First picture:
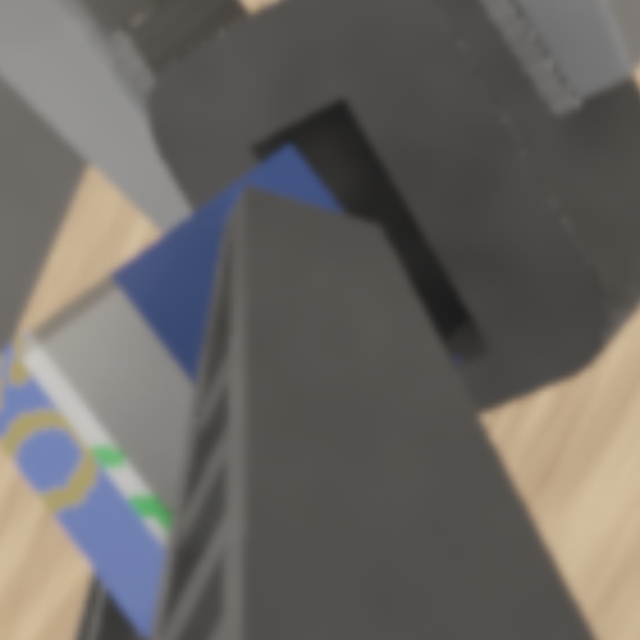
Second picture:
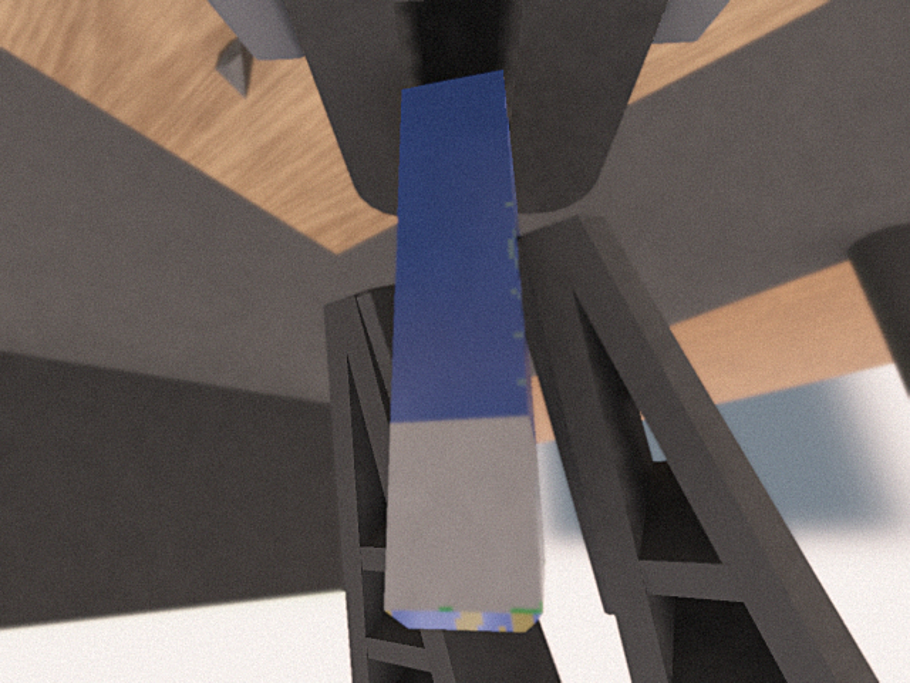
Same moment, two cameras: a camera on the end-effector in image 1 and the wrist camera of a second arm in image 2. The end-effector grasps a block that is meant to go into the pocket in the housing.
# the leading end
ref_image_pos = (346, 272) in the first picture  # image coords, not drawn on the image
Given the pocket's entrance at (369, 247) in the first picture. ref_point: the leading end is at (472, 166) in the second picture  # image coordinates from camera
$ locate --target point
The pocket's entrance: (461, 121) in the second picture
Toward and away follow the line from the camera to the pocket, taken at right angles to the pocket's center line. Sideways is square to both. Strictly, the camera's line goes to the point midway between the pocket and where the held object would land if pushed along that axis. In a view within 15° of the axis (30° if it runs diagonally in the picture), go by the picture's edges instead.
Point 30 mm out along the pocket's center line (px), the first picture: (164, 422)
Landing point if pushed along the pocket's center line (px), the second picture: (471, 121)
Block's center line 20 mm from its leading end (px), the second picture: (480, 371)
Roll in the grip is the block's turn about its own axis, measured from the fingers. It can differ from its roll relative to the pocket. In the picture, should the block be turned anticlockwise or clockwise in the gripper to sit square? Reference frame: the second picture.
anticlockwise
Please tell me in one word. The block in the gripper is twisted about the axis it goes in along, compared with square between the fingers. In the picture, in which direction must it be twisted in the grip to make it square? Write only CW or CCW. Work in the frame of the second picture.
CCW
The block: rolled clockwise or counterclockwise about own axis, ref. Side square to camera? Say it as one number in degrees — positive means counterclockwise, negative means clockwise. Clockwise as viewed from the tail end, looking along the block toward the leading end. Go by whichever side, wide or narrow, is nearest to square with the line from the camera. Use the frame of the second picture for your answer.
+8
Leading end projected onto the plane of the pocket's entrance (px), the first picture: (379, 243)
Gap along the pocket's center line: 5.6 mm
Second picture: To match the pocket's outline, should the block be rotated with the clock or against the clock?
with
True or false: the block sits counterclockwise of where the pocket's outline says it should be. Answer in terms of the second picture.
True.
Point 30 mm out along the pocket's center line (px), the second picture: (469, 429)
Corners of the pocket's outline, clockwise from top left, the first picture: (249, 146), (343, 96), (492, 352), (393, 394)
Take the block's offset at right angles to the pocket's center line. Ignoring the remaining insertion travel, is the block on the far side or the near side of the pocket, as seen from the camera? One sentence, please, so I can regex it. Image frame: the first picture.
It is on the near side.
